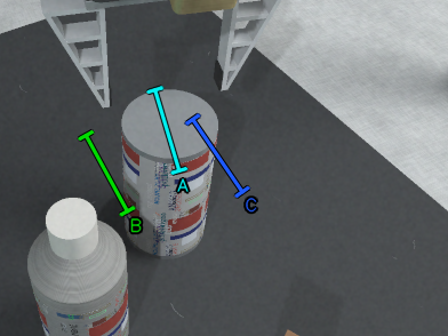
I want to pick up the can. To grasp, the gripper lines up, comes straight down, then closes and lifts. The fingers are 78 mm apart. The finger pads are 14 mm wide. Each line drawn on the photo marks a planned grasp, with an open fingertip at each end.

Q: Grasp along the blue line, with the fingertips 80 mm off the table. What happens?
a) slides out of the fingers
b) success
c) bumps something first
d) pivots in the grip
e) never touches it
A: a
